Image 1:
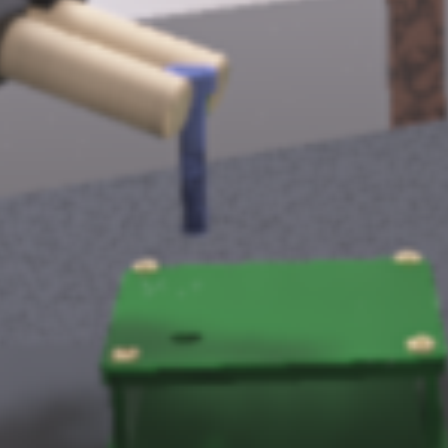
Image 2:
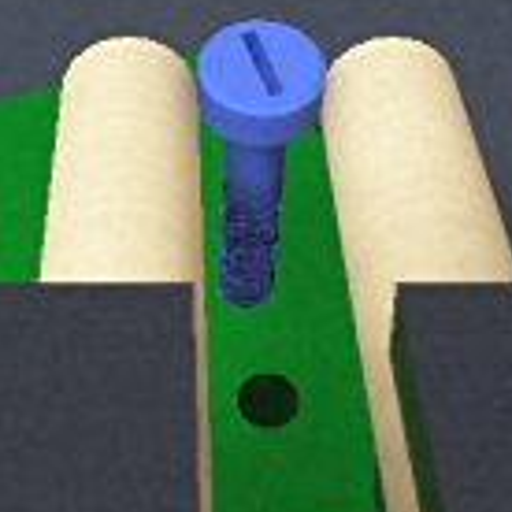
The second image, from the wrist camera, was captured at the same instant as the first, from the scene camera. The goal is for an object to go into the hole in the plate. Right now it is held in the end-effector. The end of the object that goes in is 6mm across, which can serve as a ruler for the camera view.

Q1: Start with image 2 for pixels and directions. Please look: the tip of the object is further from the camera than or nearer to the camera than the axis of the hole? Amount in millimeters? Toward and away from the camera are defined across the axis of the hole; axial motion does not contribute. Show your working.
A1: Image 2: bottom at [245, 286], hole at [268, 400]
Image 1: bottom at [195, 233], hole at [186, 337]
Let g be the gap along the axis, d the offset away from image 2's camera, and s the offset to the right in image 2
s ≈ -3.4 mm
In image 2 it looks 11.7 mm out along the axis: 0.46 g + 0.89 d + 0.02 s = 11.7
In image 1 it looks 22.2 mm out along the axis: 0.96 g - 0.12 d - 0.25 s = 22.2
Solving: g = 22.4 mm, d = 1.6 mm
So: Further, 1.6 mm
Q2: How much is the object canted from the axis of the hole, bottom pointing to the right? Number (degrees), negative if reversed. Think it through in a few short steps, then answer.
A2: Bottom at [245, 286]
30 mm back along its center line: [259, 104]
If it were straight, that would be at [254, 111]
The difference has a component of 4.5 px to the right
At about 11.0 px/mm, that's 4.5 / 11.0 = 0.4 mm
Its top leans asin(0.4 / 30) = 1° that way, so its bottom points to the left
So: -1
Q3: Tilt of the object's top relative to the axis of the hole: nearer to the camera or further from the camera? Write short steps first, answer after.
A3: Bottom at [245, 286]
30 mm back along its center line: [259, 104]
If it were straight, that would be at [254, 111]
The difference has a component of 7.0 px further from the camera
At about 8.52 px/mm, that's 7.0 / 8.52 = 0.8 mm
Its top leans asin(0.8 / 30) = 2° that way, so its bottom points nearer to the camera
So: Further
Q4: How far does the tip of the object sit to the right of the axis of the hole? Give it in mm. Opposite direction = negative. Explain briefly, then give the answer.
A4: Bottom at [245, 286], hole at [268, 400]
Gap along the axis ≈ 22.5 mm
Pushed straight in, it lands at [240, 386]
Its miss has a component of 28.6 px to the left
Scale that way ≈ 8.42 px/mm
Offset = 28.6 / 8.42 = 3.4 mm
So: -3.4
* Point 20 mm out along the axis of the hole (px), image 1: [182, 247]
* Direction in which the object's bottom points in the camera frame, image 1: [0.01, 0.96, 0.29]
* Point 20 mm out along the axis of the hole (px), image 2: [275, 313]
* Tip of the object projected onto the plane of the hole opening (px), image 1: [199, 334]
